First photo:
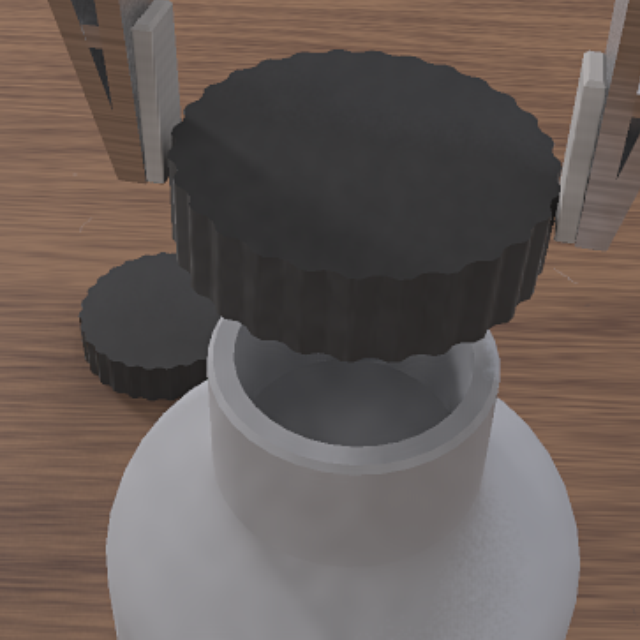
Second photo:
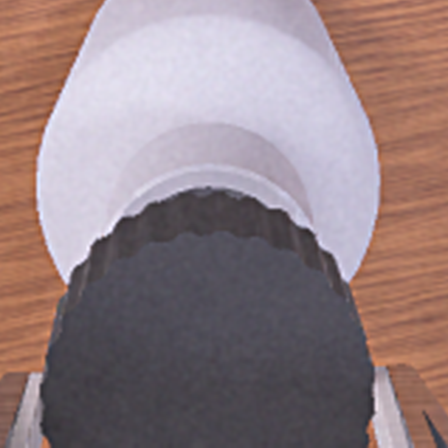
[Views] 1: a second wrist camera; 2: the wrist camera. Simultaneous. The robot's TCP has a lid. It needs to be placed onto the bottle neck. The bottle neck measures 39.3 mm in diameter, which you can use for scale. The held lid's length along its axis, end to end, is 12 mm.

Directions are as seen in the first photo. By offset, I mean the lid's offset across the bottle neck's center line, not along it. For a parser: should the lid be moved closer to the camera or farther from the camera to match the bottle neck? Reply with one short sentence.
It should be moved closer to the camera.
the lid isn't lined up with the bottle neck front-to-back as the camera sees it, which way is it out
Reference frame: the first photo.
back, away from the camera
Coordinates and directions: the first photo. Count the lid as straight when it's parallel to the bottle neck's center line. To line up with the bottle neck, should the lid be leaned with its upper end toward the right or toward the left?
Its upper end should be leaned toward the left.
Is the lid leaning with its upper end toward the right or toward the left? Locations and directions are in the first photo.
Its upper end is leaning toward the right.
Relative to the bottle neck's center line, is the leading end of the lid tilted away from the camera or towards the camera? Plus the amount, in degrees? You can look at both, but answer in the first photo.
0°
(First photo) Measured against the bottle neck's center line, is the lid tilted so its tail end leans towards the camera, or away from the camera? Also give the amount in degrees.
0°
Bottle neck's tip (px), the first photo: (354, 350)
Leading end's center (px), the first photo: (359, 225)
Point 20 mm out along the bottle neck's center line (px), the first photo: (361, 235)
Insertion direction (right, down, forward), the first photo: [-0.04, 0.81, 0.58]
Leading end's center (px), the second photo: (206, 345)
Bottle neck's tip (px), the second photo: (209, 281)
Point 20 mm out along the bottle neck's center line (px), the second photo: (210, 355)
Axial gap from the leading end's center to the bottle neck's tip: 0.020 m
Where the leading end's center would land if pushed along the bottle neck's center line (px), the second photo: (206, 271)
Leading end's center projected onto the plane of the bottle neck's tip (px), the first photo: (352, 341)
